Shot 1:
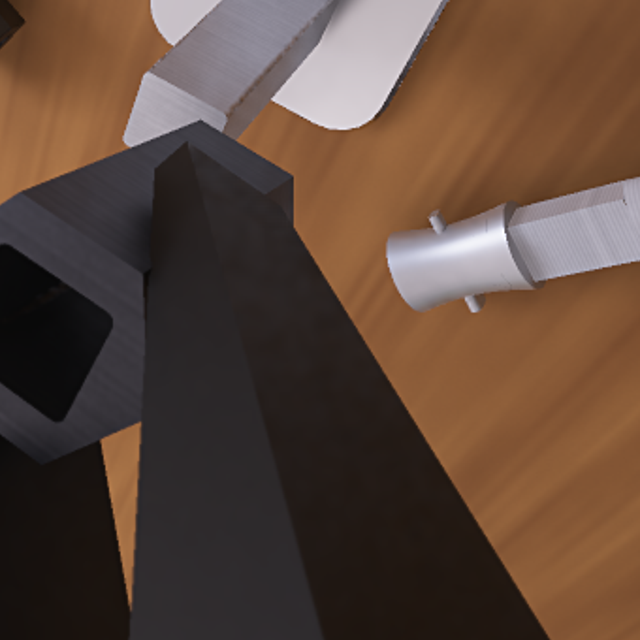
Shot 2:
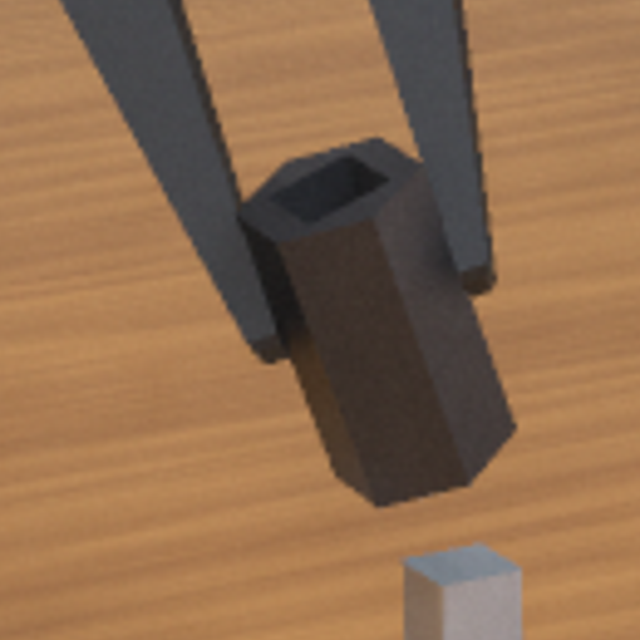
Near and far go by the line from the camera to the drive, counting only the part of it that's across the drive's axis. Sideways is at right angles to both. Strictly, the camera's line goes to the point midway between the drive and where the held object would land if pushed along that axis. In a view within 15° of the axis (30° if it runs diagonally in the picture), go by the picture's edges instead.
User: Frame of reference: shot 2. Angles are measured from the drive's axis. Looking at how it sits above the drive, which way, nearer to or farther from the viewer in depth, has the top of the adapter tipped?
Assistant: Toward the viewer
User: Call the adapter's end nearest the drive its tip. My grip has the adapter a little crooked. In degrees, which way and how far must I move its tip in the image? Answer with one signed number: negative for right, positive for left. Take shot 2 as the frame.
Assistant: 15.9°
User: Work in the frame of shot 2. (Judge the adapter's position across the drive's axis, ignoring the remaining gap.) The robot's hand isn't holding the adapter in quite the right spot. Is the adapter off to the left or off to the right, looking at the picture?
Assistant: It's off to the left.
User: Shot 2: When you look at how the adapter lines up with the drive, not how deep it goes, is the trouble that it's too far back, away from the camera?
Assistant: Yes
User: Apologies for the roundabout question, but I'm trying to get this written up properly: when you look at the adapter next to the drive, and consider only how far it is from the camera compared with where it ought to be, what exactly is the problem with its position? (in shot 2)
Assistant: It's too far from the camera
